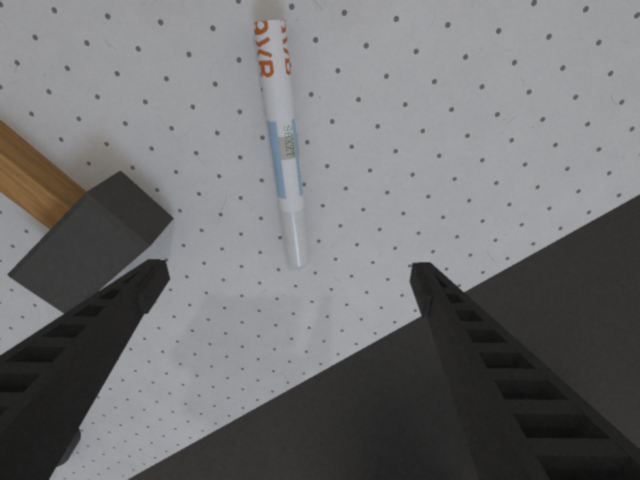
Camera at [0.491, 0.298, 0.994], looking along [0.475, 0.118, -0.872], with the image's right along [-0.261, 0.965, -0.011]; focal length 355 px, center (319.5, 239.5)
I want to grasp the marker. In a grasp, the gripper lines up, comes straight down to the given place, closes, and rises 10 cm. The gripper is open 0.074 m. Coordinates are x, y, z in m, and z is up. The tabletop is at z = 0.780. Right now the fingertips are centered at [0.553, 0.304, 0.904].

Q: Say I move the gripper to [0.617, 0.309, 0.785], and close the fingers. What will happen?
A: It's held firmly, and lifts cleanly.

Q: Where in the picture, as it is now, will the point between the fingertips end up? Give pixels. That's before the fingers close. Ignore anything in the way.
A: [291, 250]

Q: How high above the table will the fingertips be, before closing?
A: 0.005 m

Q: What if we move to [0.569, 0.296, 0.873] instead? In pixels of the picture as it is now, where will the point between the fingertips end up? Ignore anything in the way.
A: [267, 255]

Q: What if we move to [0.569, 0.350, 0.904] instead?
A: [410, 339]

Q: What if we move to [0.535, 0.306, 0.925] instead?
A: [310, 264]

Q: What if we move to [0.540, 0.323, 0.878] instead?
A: [357, 213]
